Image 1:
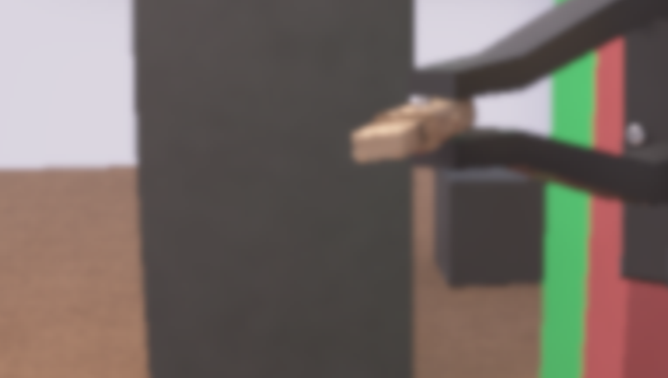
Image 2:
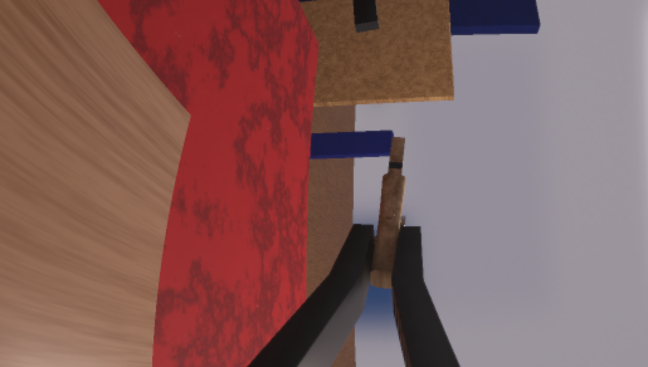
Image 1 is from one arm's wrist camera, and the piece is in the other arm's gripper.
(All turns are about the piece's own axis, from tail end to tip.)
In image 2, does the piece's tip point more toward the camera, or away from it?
Away
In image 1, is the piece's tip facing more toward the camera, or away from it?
Toward
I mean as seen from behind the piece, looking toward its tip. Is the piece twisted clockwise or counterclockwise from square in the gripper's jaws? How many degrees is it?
Clockwise, 7°
